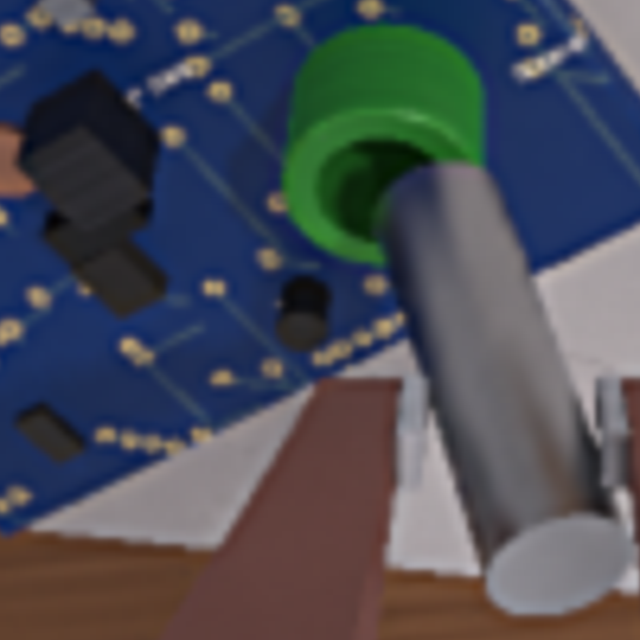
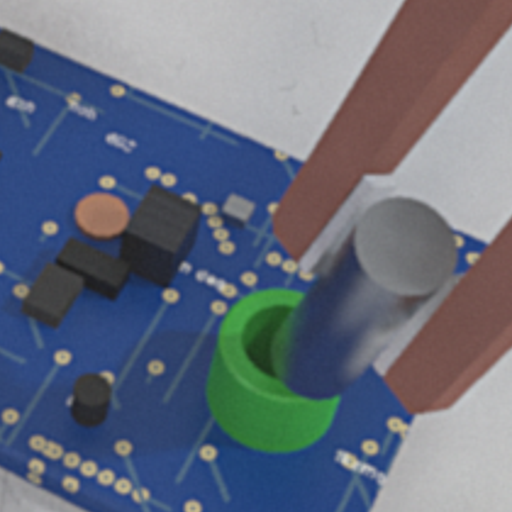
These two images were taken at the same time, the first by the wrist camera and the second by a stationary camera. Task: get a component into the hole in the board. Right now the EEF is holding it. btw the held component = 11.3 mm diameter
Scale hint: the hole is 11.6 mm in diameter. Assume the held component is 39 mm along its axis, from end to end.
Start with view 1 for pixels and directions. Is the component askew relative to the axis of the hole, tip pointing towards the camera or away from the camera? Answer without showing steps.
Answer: Towards
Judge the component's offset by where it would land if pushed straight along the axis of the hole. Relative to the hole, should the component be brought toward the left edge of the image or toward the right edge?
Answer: It should be brought toward the left edge.
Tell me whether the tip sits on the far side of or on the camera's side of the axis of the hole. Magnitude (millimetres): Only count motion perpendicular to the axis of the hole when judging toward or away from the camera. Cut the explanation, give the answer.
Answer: Camera's side, 1 mm
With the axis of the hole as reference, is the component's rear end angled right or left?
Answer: Right
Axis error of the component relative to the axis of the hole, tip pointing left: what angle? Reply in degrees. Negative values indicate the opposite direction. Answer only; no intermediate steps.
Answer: 15
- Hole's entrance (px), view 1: (382, 191)
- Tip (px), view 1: (438, 212)
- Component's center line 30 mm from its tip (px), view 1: (530, 478)
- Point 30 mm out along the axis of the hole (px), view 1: (365, 439)
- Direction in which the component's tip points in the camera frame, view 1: [-0.25, -0.68, 0.69]
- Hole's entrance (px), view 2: (286, 342)
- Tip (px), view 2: (314, 356)
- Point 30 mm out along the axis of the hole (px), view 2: (330, 199)
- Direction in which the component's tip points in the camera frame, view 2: [-0.12, 0.43, 0.89]
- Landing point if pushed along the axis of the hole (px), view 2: (310, 371)
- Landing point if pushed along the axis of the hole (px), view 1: (439, 188)
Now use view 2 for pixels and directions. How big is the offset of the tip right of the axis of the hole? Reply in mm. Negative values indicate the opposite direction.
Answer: 4
